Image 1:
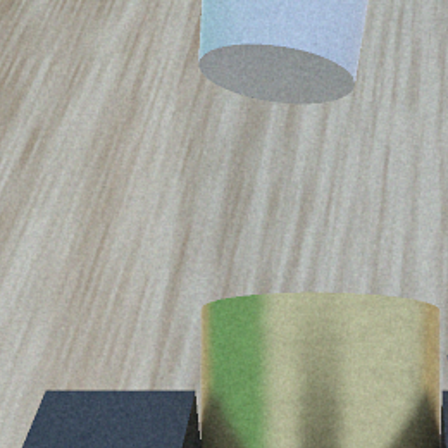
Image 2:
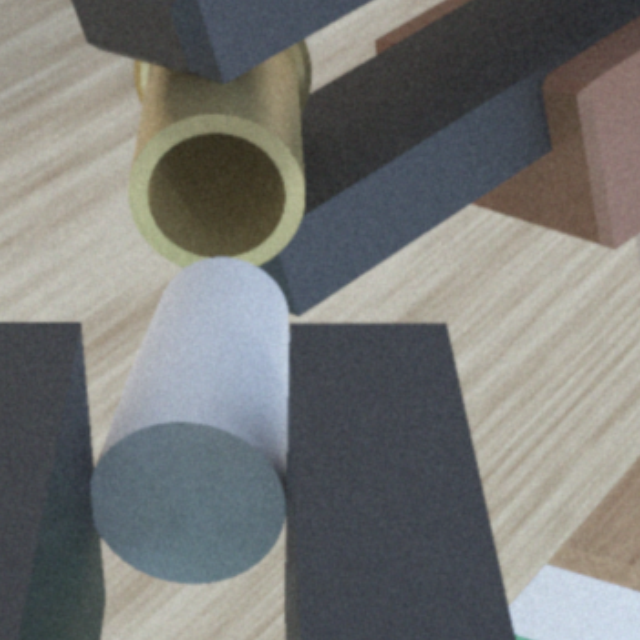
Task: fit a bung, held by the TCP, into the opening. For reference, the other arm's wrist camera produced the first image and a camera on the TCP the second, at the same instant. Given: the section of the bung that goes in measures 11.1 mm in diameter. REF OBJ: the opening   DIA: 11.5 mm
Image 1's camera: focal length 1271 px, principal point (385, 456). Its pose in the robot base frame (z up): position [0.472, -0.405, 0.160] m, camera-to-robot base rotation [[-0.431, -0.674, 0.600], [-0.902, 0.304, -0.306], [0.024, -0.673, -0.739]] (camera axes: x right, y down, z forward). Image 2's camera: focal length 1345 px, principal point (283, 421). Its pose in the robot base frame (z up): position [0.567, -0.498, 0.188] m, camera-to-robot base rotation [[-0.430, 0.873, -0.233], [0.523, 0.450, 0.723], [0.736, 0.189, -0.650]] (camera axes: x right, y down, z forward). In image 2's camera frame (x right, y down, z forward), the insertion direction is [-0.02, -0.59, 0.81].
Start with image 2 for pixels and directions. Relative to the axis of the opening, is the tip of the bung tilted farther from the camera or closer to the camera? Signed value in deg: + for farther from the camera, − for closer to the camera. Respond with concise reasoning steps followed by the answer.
If it were straight, the bung would be seen about 31° from end-on
It's seen about 27° from end-on
Its tail end leans 31 - 27 = 4° closer to the camera, so its tip points farther from the camera
Answer: 4

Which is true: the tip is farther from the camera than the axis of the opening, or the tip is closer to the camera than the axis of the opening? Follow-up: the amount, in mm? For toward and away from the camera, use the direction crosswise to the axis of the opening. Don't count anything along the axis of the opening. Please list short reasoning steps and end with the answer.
Image 2: tip at (224, 316), opening at (216, 197)
Image 1: tip at (277, 75), opening at (321, 311)
Let g be the gap along the axis, d the offset away from image 2's camera, and s the offset to the right in image 2
s ≈ 1.0 mm
In image 2 it looks 8.8 mm out along the axis: 0.45 g + 0.9 d - 0.01 s = 8.8
In image 1 it looks 14.5 mm out along the axis: 0.99 g - 0.05 d + 0.13 s = 14.5
Solving: g = 14.6 mm, d = 2.5 mm
Answer: Farther, 2.5 mm

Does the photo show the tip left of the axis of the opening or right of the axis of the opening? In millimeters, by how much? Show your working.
Tip at (224, 316), opening at (216, 197)
Gap along the axis ≈ 14.6 mm
Pushed straight in, it lands at (227, 225)
Its miss has a component of 11.9 px right
Scale that way ≈ 11.99 px/mm
Offset = 11.9 / 11.99 = 1.0 mm
Answer: Right, 1.0 mm

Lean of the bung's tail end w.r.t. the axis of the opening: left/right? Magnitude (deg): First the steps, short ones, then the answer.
Tip at (224, 316)
20 mm back along its center line: (196, 460)
If it were straight, that would be at (218, 481)
The difference has a component of 22.9 px left
At about 15.93 px/mm, that's 22.9 / 15.93 = 1.4 mm
Its tail end leans asin(1.4 / 20) = 4° that way, so its tip points right
Answer: Left, 4 degrees

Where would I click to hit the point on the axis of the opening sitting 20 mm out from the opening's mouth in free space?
(210, 324)

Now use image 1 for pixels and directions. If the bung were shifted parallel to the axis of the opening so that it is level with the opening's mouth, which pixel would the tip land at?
(276, 311)

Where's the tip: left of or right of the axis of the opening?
Left

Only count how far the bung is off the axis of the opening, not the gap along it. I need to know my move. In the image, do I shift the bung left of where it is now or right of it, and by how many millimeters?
Right of it, 2.7 mm
